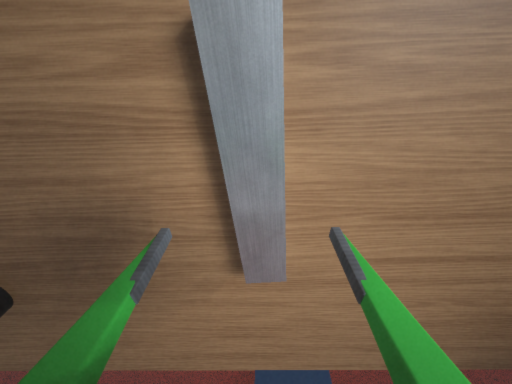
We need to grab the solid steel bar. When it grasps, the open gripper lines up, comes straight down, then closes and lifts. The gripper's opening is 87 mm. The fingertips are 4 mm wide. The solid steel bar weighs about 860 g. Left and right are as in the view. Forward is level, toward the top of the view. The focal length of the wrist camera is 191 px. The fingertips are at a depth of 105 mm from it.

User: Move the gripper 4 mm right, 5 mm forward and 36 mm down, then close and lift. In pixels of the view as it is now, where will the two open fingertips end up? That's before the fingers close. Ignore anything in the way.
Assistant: [195, 190] and [320, 189]

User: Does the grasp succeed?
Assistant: Yes

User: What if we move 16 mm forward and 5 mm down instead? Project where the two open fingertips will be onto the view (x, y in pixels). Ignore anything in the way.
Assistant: [167, 203] and [332, 202]

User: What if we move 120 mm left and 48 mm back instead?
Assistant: [14, 282] and [140, 282]

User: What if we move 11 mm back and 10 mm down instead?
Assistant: [181, 234] and [320, 233]

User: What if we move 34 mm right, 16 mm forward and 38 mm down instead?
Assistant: [236, 174] and [366, 173]

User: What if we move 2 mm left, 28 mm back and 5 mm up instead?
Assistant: [175, 271] and [318, 271]
